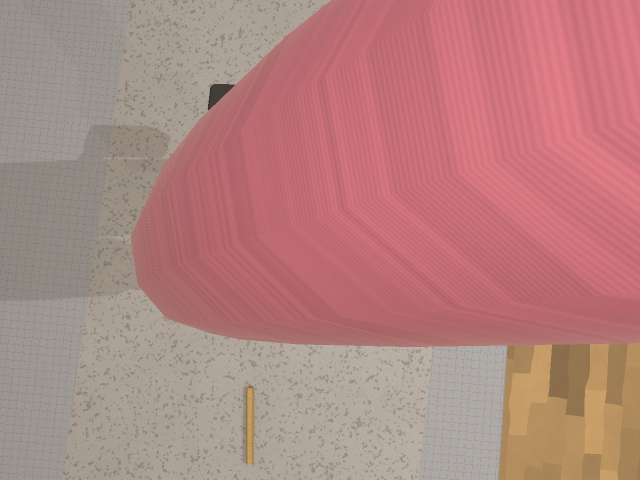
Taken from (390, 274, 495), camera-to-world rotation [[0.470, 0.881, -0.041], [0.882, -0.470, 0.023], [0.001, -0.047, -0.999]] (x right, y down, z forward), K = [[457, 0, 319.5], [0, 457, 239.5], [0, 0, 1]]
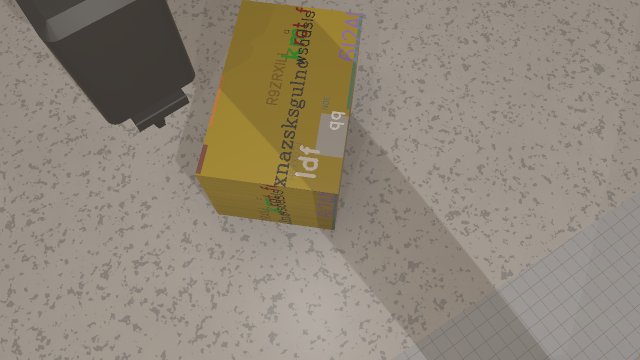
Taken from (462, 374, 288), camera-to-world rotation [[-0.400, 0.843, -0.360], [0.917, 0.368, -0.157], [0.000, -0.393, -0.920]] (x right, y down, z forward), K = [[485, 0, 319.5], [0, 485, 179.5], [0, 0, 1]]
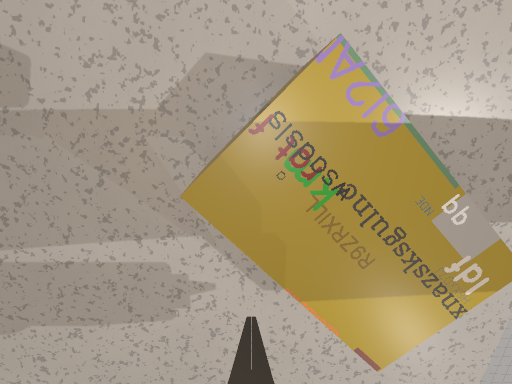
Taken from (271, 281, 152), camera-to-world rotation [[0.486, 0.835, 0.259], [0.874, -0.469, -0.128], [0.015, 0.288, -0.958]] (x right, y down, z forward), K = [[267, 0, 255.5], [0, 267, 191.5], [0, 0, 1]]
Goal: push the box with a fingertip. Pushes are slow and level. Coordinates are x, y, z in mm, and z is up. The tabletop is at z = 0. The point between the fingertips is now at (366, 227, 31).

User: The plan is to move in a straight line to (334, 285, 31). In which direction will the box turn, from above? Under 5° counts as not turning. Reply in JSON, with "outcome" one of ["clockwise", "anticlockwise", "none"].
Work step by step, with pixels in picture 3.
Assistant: The push goes from (251, 319) to (322, 225).
In picture 3, it goes mostly up.
The center of mass is at (337, 207).
The push's line passes through the center of mass.
Pushing up, through the center of mass, slides it with almost no turn.
Answer: {"outcome": "none"}
